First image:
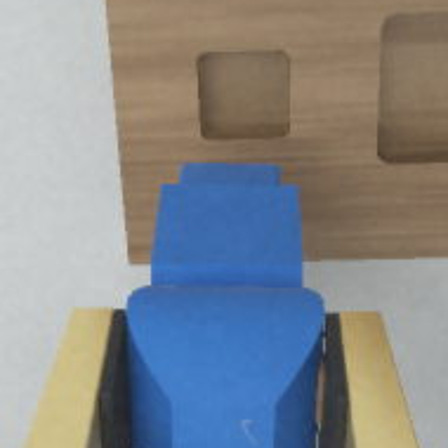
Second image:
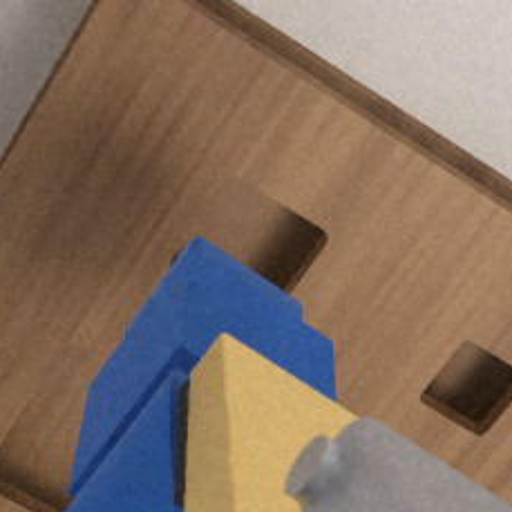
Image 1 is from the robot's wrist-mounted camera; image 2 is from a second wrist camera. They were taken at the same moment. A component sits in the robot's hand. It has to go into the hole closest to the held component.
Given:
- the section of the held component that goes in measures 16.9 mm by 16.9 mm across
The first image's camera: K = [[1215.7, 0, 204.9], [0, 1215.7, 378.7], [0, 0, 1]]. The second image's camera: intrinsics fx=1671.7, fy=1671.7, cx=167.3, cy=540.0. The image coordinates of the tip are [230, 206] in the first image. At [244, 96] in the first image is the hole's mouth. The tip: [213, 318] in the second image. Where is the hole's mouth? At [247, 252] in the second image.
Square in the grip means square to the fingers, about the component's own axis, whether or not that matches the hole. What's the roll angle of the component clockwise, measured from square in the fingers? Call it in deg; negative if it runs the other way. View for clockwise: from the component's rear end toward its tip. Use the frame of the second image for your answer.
0

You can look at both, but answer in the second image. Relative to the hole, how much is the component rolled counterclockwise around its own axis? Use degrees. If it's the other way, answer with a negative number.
-2

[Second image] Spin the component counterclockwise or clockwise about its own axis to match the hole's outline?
counterclockwise

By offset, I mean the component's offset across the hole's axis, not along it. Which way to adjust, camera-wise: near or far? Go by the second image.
Far.

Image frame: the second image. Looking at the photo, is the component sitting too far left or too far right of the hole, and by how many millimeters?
Too far left, 4.5 mm

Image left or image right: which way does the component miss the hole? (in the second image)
Image left
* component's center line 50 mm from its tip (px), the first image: [225, 367]
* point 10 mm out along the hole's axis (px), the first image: [243, 115]
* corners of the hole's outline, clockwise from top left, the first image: [196, 52], [289, 49], [290, 137], [200, 140]
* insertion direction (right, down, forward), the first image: [0.03, -0.55, 0.84]
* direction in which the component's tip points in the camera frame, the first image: [0.03, -0.56, 0.82]
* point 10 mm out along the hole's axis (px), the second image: [247, 280]
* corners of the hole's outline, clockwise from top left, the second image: [229, 171], [332, 235], [265, 329], [164, 269]
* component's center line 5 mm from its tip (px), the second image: [212, 335]
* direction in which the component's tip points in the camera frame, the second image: [0.06, -0.53, 0.85]
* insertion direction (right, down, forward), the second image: [0.04, -0.54, 0.84]
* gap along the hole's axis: 35.0 mm
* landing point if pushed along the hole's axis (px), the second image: [217, 215]
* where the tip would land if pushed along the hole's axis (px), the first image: [232, 130]

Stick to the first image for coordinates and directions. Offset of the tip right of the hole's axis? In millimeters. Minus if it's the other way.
-2.1
